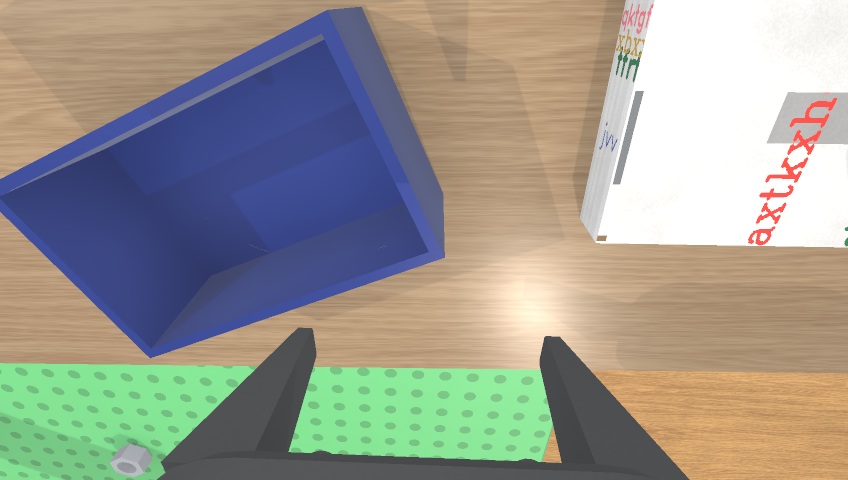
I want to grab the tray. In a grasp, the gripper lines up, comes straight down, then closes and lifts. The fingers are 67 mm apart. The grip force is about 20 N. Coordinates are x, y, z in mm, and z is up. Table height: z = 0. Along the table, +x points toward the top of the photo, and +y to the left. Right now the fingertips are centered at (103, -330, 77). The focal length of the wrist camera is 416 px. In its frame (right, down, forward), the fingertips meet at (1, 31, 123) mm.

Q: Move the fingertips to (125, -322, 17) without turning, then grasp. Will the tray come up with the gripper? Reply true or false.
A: true

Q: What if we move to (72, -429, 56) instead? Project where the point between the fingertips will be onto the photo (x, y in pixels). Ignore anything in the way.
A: (695, 370)

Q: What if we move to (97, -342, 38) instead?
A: (461, 283)

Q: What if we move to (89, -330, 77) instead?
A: (427, 377)

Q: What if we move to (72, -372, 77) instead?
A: (554, 415)

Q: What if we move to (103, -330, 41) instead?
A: (429, 274)

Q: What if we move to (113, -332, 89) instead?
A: (435, 346)

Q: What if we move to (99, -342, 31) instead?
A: (460, 267)
